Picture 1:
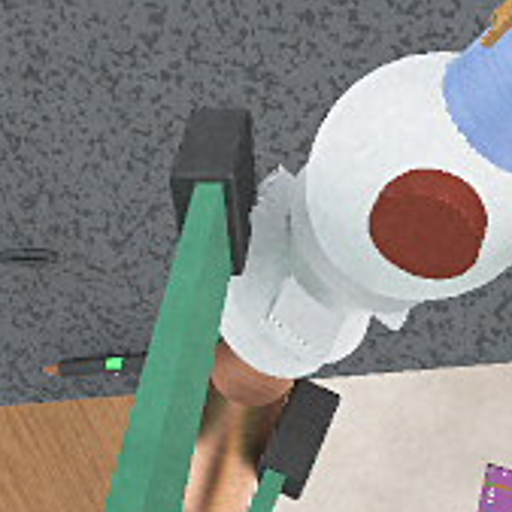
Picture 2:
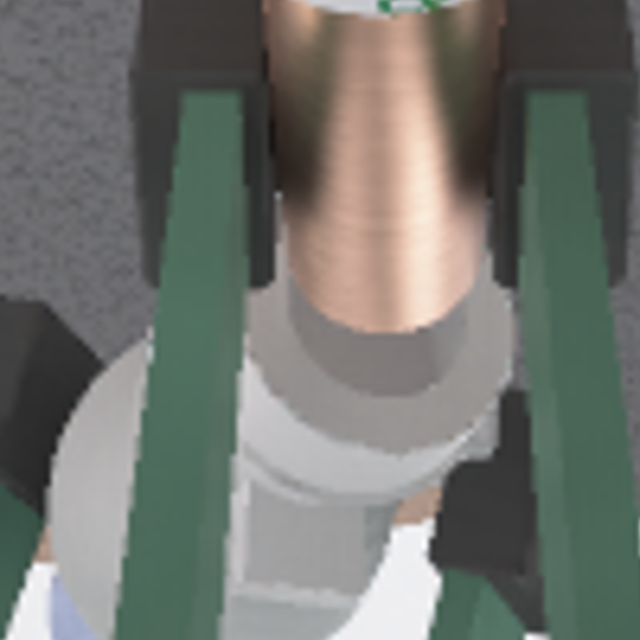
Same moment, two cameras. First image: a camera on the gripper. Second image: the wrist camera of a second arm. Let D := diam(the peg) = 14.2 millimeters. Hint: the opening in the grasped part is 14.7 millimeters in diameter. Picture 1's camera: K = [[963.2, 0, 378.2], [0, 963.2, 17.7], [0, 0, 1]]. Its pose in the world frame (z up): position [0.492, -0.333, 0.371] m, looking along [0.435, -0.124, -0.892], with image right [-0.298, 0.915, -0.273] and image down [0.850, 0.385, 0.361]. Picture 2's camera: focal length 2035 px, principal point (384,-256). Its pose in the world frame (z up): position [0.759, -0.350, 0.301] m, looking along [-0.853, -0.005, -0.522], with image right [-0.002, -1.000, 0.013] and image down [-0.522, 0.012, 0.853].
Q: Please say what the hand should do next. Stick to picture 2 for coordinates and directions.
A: Tilt the grasped part's back end 20° right, pivoting on its leading end. Shift the grasped part 1 mm right and 2 mm to the near side. Then slide it straight on.
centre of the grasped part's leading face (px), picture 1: (276,305)
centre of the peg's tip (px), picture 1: (251,366)
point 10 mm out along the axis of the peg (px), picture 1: (262,330)
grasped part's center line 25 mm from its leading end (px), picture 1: (362,232)
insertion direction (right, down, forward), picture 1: [-0.25, 0.79, 0.56]
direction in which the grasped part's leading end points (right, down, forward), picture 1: [-0.55, 0.59, 0.58]
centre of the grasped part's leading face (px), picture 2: (377,305)
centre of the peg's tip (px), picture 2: (384,237)
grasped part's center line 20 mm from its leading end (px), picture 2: (295,405)
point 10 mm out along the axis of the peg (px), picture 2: (385,299)
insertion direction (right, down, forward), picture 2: [0.00, -0.64, -0.77]
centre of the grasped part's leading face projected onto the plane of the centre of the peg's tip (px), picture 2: (376,215)
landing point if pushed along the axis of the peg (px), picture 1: (259,360)
